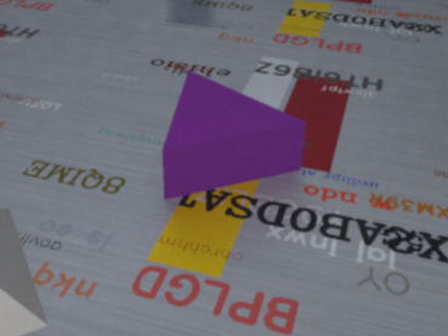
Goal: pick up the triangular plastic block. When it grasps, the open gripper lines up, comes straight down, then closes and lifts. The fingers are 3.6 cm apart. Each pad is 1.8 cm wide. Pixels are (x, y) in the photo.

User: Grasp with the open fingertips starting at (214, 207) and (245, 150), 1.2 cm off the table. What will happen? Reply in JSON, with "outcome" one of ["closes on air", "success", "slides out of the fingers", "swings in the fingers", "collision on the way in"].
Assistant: {"outcome": "collision on the way in"}
